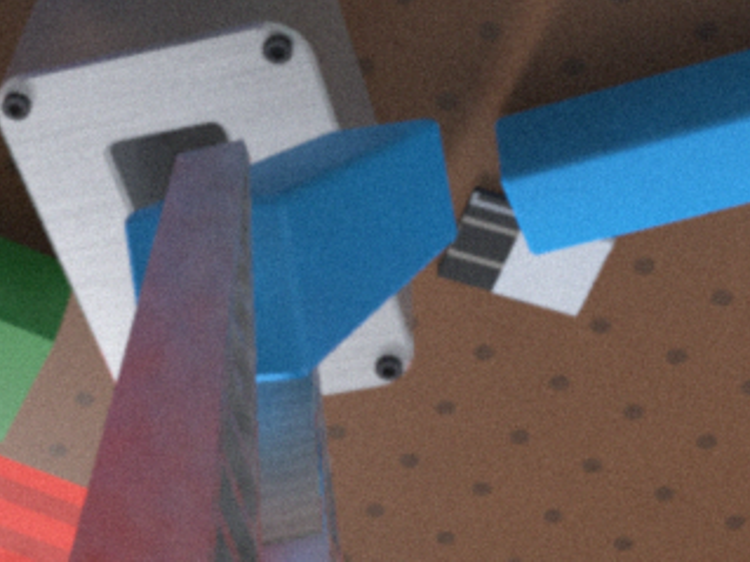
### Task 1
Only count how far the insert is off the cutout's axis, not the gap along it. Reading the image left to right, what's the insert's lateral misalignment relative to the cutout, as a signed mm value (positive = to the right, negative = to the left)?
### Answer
+36.7 mm
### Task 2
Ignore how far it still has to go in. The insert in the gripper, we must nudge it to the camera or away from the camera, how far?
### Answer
Away from the camera, 13.6 mm.
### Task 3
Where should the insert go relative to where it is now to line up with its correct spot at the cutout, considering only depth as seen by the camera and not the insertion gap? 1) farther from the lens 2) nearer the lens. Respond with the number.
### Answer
1
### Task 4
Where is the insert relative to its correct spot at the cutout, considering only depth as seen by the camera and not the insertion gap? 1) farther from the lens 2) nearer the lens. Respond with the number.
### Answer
2
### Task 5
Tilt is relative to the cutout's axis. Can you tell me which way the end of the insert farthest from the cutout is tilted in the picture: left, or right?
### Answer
Left
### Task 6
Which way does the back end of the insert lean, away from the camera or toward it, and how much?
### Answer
Toward the camera, 27 degrees.
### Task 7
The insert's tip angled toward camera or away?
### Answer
away
